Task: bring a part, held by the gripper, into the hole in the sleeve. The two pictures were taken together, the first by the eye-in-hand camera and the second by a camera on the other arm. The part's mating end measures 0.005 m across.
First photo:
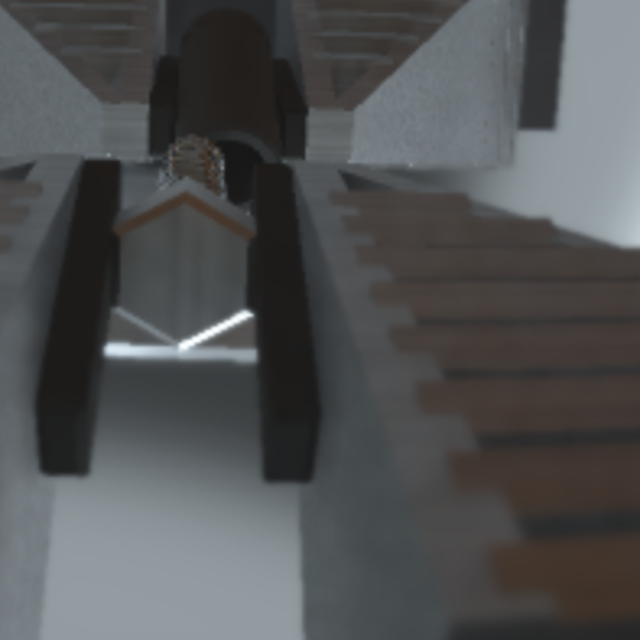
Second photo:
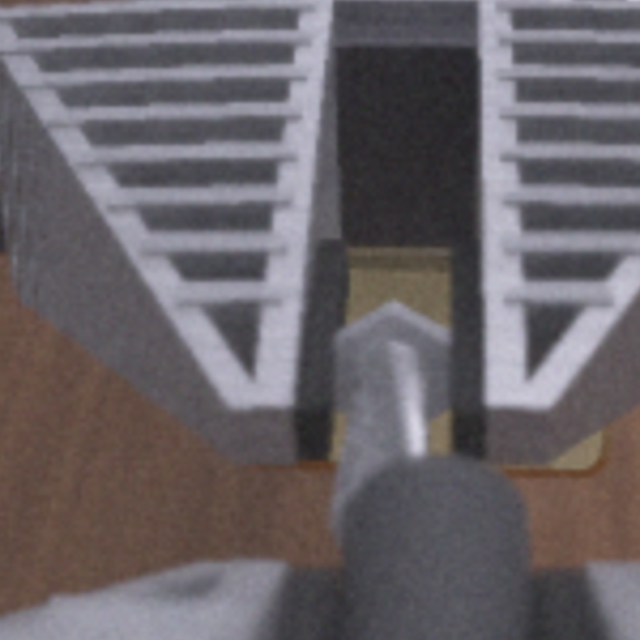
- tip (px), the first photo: (193, 164)
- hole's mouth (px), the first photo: (228, 173)
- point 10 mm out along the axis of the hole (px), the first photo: (229, 247)
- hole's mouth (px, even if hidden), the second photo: (436, 518)
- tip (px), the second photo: (379, 525)
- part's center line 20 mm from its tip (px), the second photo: (389, 406)
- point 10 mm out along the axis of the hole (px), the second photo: (438, 391)
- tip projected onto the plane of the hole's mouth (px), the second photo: (378, 539)
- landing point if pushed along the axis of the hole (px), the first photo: (193, 158)

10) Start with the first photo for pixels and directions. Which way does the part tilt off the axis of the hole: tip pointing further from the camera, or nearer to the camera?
further

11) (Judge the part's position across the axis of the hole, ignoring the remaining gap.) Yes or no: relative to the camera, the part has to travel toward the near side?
No

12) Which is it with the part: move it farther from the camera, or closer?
Move it farther from the camera, 1 mm.

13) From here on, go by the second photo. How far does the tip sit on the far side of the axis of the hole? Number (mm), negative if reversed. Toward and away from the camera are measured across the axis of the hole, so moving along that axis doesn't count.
1

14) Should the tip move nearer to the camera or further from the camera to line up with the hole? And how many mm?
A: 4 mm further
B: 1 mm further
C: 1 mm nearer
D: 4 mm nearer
C
